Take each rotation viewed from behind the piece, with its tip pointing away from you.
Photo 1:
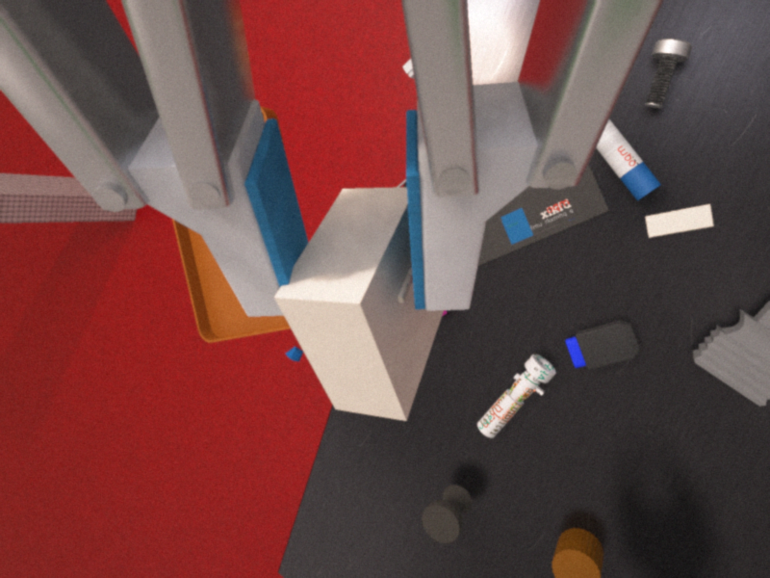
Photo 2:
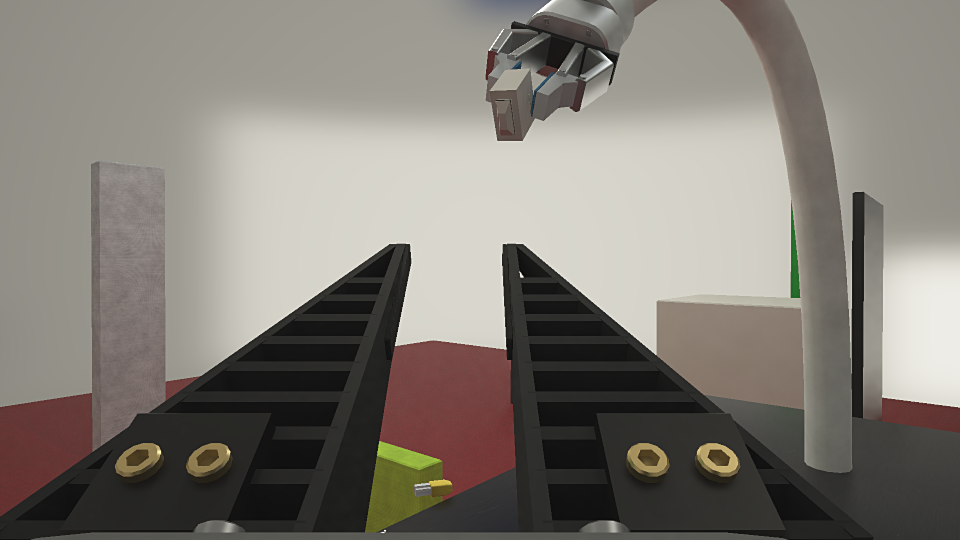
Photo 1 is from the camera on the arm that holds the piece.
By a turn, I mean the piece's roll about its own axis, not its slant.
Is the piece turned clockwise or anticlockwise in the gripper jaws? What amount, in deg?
Clockwise, 17.0°
